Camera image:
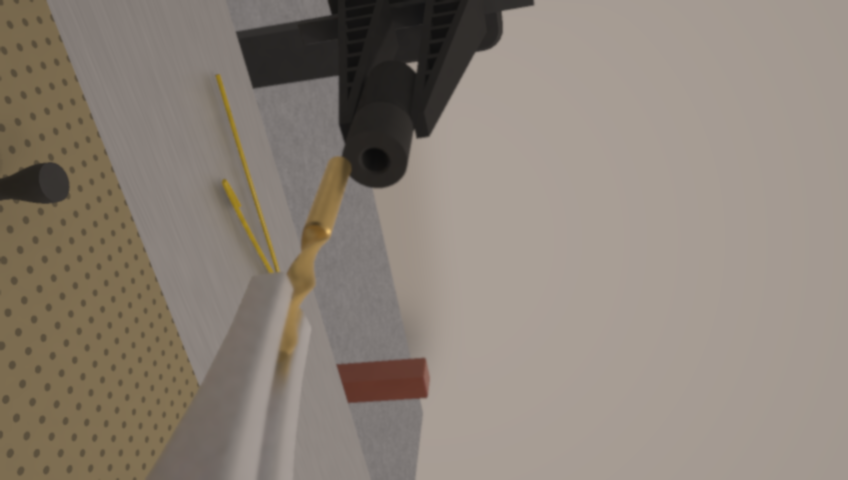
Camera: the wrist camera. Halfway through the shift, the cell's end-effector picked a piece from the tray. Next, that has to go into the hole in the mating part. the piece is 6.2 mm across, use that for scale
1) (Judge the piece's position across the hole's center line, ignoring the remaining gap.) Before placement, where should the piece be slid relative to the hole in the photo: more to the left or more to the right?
It should be slid more to the right.
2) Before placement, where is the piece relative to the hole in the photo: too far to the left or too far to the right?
It's too far to the left.
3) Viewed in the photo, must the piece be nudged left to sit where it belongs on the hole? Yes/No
No
